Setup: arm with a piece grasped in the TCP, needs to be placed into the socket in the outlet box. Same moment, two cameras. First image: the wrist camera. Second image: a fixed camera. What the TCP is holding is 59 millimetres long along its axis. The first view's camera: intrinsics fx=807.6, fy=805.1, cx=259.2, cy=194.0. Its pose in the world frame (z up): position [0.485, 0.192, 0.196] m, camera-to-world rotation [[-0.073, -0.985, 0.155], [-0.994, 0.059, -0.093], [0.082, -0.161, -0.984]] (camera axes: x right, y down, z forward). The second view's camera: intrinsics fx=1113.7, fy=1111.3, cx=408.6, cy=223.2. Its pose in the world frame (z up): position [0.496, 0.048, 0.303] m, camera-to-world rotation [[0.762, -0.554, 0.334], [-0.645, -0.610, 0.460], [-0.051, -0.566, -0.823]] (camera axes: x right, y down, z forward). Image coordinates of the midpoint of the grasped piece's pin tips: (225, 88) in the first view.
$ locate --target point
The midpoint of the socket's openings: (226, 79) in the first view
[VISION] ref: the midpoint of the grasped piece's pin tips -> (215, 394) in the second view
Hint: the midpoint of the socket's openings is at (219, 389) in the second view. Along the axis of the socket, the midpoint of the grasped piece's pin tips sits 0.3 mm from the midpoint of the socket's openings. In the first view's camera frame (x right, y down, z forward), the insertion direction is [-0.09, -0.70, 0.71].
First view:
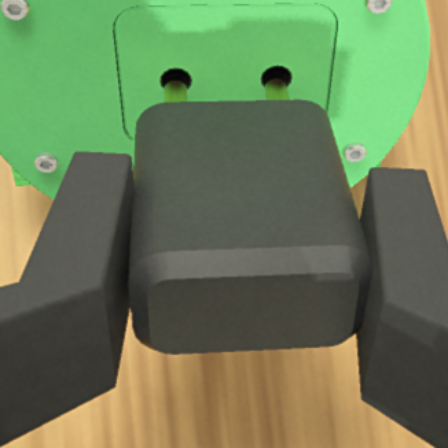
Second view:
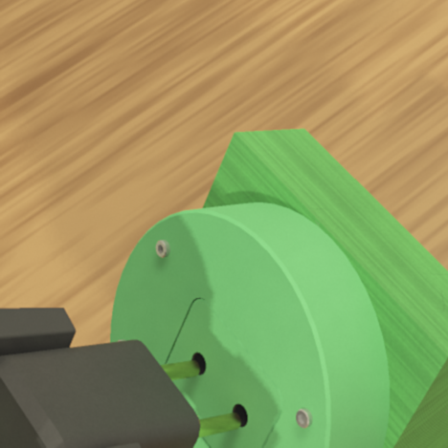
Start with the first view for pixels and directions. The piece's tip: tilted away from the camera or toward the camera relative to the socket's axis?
Away
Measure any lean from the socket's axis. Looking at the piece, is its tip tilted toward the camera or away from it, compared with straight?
away
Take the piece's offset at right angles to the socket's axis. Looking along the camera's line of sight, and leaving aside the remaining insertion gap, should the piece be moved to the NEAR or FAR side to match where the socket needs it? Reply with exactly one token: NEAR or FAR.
NEAR
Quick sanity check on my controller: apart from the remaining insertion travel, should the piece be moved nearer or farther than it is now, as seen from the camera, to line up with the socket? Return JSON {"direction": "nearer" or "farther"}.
{"direction": "nearer"}
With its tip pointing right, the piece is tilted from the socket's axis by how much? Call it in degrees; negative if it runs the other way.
-1
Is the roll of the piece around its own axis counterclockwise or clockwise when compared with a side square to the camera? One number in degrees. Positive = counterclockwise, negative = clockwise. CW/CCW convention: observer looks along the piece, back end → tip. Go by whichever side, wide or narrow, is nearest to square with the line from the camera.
-7
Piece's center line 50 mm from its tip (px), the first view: (248, 269)
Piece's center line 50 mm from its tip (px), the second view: (44, 426)
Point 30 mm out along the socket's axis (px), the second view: (118, 416)
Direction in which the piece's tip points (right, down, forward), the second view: [0.61, -0.02, 0.80]
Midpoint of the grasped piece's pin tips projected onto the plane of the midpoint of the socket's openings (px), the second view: (216, 393)
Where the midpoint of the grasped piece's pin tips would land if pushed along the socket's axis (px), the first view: (225, 87)
